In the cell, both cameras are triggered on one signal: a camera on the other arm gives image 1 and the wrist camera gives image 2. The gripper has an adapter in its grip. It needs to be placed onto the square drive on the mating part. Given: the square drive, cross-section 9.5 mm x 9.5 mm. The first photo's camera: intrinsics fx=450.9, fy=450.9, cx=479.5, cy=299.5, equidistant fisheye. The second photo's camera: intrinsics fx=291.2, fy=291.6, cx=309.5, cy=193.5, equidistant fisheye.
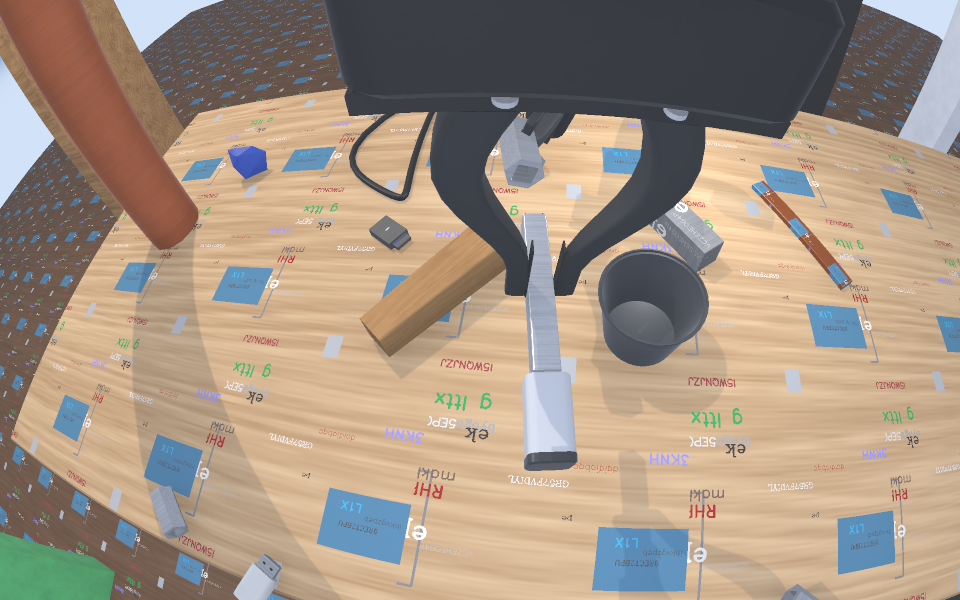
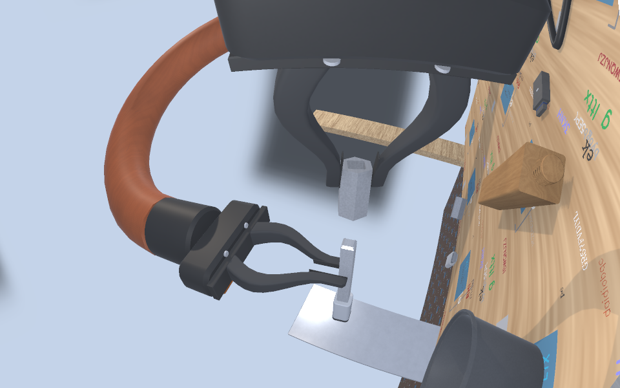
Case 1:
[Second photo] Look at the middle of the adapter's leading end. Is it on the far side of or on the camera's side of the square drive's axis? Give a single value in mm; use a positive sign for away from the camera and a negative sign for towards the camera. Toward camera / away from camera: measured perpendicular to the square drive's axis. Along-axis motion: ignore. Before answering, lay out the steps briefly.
The second photo: leading end at x=352, y=211, square drive at x=349, y=242
The first photo: leading end at x=524, y=174, square drive at x=532, y=218
Let g be the gap along the axis, d the offset away from the second photo's camera, and s the offset to the right in the second photo
s ≈ 0.2 mm
In the second photo it looks 19.2 mm out along the axis: 0.68 g + 0.73 d = 19.2
In the first photo it looks -1.7 mm across the axis (right is positive): -0.95 d - 0.32 s = -1.7
Solving: g = 26.4 mm, d = 1.7 mm
Answer: 1.7

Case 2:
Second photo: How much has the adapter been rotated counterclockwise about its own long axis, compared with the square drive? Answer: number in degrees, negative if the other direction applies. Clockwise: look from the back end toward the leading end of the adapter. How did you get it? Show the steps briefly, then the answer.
Across its leading end, its midline runs from x=338, y=211 to x=365, y=211
Matched to the square drive, that would run from x=338, y=208 to x=365, y=213
So it's rolled about 15° counterclockwise
Answer: 15

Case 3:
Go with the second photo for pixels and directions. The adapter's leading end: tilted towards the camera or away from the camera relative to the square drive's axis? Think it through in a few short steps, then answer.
If it were straight, the adapter would be seen about 49° from end-on
It's seen about 53° from end-on
Its back end leans 53 - 49 = 4° away from the camera, so its leading end points towards the camera
Answer: Towards

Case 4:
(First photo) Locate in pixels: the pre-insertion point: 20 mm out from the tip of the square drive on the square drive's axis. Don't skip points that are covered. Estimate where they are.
x=529, y=184

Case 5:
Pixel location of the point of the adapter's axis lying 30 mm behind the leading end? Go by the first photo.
x=516, y=132

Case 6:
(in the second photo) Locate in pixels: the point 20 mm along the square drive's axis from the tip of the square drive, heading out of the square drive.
x=350, y=220

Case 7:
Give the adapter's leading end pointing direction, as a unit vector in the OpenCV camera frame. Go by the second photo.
[0.01, 0.83, 0.55]

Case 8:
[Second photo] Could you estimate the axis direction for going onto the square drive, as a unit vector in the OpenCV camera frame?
[0.03, 0.79, 0.61]

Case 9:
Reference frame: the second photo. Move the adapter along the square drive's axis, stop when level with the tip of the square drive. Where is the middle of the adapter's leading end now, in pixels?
x=349, y=241

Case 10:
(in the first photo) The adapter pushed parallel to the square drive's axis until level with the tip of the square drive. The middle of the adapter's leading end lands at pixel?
x=528, y=218
